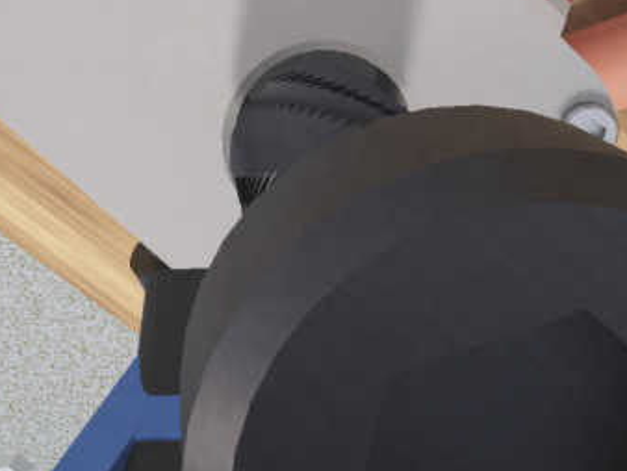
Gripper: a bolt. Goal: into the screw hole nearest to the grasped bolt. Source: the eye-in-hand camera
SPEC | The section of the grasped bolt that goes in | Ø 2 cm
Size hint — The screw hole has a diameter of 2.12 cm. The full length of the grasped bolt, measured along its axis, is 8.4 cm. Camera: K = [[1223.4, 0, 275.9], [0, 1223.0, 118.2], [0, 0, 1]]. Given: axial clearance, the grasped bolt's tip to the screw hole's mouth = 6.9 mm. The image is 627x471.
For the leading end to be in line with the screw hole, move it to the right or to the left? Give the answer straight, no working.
Right
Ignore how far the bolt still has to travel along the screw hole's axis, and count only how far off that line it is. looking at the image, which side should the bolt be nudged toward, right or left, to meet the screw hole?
right
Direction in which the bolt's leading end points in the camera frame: [-0.08, -0.16, 0.98]
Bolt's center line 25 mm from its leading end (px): (348, 202)
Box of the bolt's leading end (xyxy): [236, 71, 397, 231]
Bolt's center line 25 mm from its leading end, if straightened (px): (329, 221)
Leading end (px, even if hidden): (317, 152)
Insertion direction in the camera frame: [-0.01, -0.23, 0.97]
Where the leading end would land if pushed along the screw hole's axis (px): (314, 137)
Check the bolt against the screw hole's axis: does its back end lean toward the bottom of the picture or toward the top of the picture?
Up
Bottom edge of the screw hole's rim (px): (323, 227)
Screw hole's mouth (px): (324, 141)
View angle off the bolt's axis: 12 deg
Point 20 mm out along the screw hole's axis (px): (334, 190)
